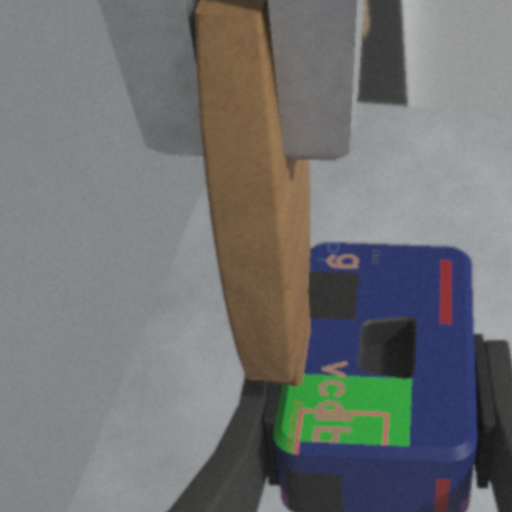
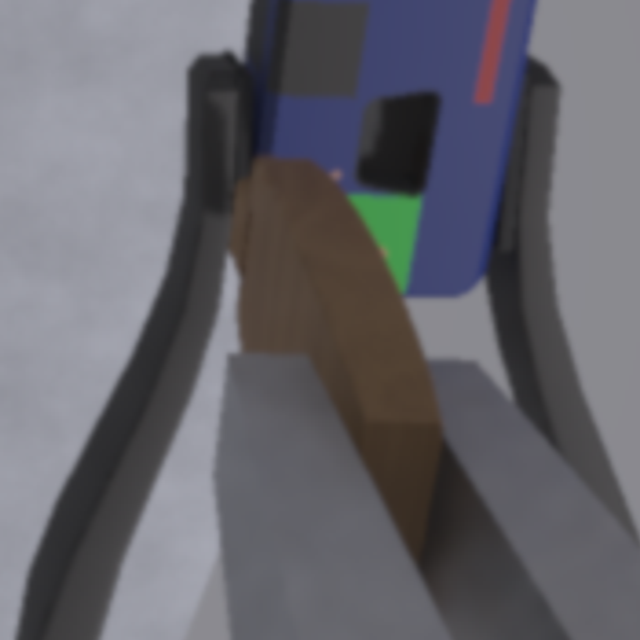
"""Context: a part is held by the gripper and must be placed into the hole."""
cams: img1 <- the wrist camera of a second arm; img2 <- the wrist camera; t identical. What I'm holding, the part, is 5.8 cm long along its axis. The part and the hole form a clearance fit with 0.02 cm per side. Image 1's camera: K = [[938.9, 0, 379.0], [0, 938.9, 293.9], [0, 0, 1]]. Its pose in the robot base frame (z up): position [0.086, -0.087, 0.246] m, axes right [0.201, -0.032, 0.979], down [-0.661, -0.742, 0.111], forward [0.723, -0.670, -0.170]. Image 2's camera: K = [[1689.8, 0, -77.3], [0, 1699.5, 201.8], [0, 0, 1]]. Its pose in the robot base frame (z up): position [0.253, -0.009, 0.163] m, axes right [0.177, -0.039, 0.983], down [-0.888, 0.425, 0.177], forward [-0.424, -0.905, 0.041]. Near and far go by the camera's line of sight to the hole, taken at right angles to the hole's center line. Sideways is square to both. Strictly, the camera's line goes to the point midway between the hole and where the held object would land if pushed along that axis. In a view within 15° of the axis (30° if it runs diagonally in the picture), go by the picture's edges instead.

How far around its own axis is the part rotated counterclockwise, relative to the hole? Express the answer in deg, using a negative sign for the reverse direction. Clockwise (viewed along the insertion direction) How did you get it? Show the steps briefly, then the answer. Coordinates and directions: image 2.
Across its tip, its midline runs from (233, 216) to (295, 217)
Matched to the hole, that would run from (233, 216) to (295, 217)
So it's rolled about 0°
Final answer: 0
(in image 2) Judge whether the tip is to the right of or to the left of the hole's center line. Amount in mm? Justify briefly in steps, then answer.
Tip at (264, 216), hole at (396, 143)
Gap along the axis ≈ 4.7 mm
Pushed straight in, it lands at (257, 199)
Its miss has a component of 148.9 px left
Scale that way ≈ 8.82 px/mm
Offset = 148.9 / 8.82 = 16.9 mm
Final answer: 16.9 mm left
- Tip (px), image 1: (281, 355)
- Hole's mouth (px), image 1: (387, 345)
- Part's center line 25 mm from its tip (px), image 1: (267, 220)
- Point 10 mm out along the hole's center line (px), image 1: (388, 298)
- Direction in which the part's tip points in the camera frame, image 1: [0.00, 0.74, 0.68]
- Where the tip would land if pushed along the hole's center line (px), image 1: (283, 377)
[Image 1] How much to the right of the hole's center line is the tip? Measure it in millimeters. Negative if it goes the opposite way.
-16.0
